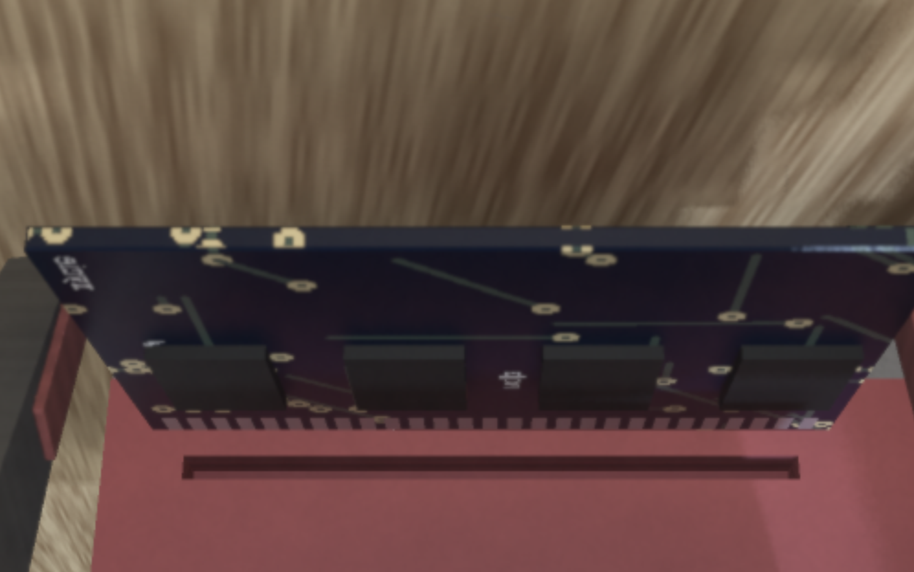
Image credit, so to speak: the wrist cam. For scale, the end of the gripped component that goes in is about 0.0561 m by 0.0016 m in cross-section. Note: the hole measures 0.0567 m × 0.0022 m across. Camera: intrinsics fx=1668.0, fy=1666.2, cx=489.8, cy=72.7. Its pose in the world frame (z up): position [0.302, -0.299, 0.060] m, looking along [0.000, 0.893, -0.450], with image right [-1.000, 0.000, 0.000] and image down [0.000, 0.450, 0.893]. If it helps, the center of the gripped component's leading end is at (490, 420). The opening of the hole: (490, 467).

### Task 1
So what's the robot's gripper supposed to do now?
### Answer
It's lined up and straight, so push it straight in.

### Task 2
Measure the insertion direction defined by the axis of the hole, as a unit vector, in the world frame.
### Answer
[0.00, 1.00, 0.00]

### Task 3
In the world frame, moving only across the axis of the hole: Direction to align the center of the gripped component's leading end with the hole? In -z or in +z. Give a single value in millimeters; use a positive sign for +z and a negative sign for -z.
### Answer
0.0

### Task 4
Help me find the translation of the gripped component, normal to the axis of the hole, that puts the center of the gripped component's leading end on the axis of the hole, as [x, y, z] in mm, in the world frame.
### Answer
[0.0, 0.0, 0.0]

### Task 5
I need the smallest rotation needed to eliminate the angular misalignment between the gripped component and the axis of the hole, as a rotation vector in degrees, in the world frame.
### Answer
[0, 0, 0]

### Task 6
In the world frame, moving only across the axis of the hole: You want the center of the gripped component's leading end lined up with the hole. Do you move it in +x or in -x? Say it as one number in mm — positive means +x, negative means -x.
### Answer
0.0
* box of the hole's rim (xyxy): [184, 455, 797, 479]
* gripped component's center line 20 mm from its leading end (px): (490, 349)
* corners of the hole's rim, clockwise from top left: (186, 455), (795, 455), (797, 479), (184, 479)
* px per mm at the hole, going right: 10.9
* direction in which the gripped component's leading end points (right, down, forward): [0.00, 0.45, 0.90]
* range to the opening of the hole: 15.8 cm

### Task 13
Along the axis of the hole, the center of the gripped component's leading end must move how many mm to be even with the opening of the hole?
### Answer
Hard to tell when looking along the axis: probably 6 to 23 mm. A look from the side would help.
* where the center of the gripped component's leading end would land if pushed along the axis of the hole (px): (490, 467)
